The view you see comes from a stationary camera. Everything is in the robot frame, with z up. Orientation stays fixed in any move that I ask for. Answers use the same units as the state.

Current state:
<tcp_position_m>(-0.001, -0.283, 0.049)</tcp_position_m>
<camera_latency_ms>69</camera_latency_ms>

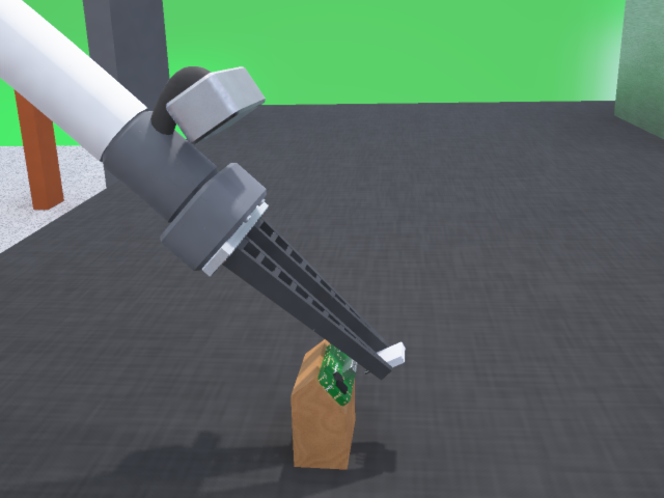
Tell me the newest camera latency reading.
69 ms
